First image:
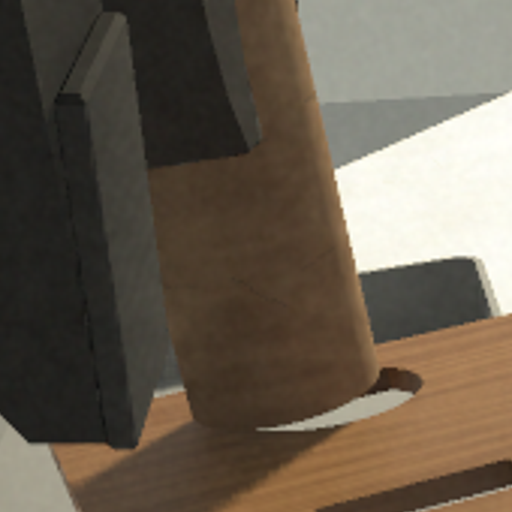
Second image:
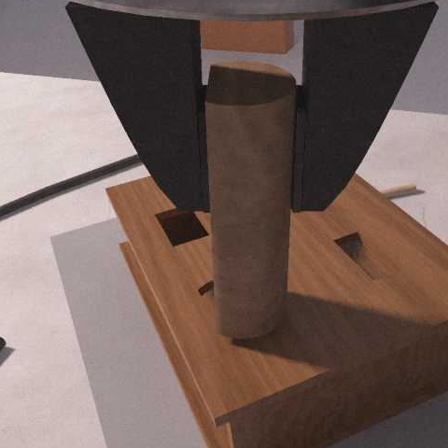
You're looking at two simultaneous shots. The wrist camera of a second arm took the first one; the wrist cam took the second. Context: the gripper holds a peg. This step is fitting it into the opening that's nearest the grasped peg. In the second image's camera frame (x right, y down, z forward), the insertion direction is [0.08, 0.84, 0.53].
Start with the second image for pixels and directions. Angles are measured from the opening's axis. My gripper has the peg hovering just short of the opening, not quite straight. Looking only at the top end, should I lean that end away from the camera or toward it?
Away from the camera.
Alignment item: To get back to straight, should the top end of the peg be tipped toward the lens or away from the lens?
The top end should be tipped 2° away from the lens.
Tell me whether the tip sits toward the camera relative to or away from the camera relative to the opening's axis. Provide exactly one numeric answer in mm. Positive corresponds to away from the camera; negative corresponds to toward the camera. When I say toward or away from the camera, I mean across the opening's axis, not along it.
-4
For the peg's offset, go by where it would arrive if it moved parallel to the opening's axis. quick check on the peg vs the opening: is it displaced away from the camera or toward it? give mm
toward the camera, 4 mm
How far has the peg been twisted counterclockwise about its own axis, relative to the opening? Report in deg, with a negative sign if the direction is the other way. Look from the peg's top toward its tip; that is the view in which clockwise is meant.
-24
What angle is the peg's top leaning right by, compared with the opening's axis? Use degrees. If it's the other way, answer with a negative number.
4
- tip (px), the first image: (285, 390)
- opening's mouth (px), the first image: (327, 397)
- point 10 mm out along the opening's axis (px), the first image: (311, 310)
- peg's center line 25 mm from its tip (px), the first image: (231, 171)
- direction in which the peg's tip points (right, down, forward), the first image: [0.17, 0.91, 0.37]
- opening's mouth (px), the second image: (232, 302)
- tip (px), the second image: (242, 305)
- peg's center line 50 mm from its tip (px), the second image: (240, 115)
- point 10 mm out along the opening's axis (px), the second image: (228, 270)
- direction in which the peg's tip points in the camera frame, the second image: [0.00, 0.83, 0.56]
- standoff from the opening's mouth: 2 mm
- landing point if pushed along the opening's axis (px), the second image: (243, 312)
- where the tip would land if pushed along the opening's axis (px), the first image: (289, 409)
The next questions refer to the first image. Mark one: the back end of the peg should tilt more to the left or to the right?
right
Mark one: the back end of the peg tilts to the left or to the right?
left
